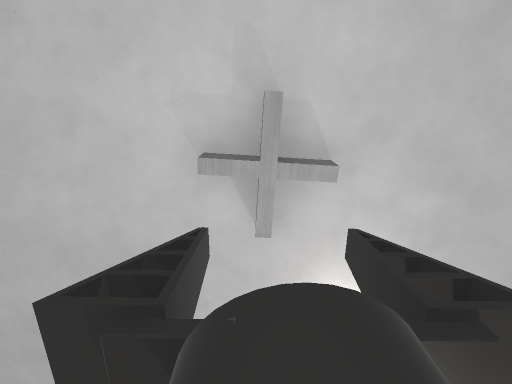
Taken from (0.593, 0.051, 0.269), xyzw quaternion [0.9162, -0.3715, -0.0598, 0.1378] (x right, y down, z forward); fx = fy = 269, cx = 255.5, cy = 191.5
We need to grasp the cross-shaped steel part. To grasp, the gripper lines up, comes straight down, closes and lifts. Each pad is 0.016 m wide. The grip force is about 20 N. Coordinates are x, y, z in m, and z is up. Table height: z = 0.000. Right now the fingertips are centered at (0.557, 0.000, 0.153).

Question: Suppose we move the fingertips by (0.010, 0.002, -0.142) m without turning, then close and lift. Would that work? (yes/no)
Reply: no
